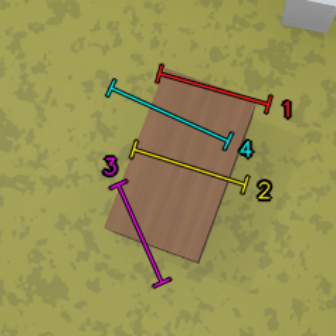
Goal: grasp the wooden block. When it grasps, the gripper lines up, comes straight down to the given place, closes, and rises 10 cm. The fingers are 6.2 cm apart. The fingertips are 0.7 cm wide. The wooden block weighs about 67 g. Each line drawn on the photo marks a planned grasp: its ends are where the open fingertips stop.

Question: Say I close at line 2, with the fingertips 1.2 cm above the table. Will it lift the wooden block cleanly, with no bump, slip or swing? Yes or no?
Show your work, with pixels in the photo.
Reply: Open fingertips: [133, 149] and [245, 184]
Way in: clear.
The fingers overlap it by 1.3 cm from their tips.
Width at the pads: 4.9 cm
Once gripped, the pads press on it head-on.
Weight: about 67 g
Center of mass: [182, 169], 0.2 cm horizontally from the middle of where it's gripped
The pads can hold that.
Answer: Yes
